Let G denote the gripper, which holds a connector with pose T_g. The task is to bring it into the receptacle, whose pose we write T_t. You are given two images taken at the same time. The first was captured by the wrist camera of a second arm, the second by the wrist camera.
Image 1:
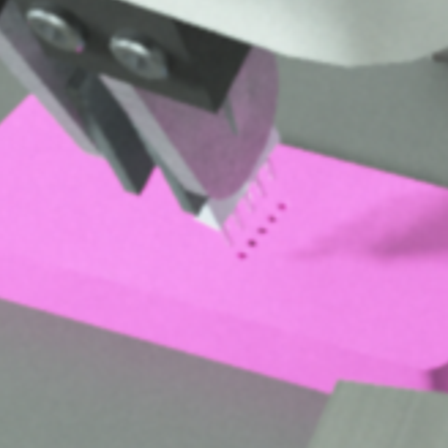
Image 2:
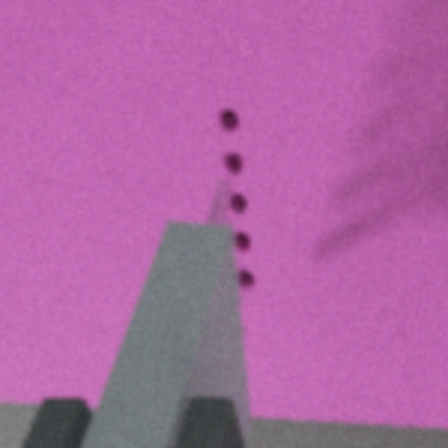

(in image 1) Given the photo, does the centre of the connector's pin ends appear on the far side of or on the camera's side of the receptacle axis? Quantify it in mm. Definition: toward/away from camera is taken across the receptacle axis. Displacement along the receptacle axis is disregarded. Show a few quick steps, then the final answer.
Image 1: tip at (252, 210), receptacle at (263, 230)
Image 2: tip at (233, 261), receptacle at (237, 202)
Let g be the gap along the axis, d the offset away from image 1's camera, and s the offset to the right in image 1
s ≈ -0.7 mm
In image 1 it looks 2.5 mm out along the axis: 0.78 g + 0.62 d = 2.5
In image 2 it looks 3.1 mm across the axis (down is positive): -0.96 d - 0.27 s = 3.1
Solving: g = 5.6 mm, d = -3.0 mm
Answer: 3.0 mm to the camera's side
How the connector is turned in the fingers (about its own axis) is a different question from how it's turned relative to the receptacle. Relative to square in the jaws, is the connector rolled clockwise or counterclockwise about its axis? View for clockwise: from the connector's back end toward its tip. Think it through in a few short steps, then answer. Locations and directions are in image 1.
Across its tip, its midline runs from (229, 246) to (276, 174)
Square in the fingers, that would run from (233, 248) to (272, 172)
So it's rolled about 6° clockwise
Answer: clockwise
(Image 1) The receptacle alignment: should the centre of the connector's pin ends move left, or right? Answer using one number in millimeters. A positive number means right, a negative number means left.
0.7
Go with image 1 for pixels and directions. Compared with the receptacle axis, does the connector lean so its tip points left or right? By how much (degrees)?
7° right
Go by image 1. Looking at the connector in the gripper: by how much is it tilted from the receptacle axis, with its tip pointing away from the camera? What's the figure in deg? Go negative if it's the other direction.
21
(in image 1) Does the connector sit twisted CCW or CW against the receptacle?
It sits twisted 6° CW.
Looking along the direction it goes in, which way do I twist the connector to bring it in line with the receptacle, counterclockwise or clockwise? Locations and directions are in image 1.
Twist it 6° counterclockwise.
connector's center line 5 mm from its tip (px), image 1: (242, 189)
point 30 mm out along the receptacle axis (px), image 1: (217, 22)
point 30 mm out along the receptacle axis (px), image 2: (8, 299)
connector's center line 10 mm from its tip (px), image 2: (206, 354)
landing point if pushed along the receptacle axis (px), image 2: (259, 246)
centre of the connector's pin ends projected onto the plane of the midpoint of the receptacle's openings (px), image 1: (261, 246)
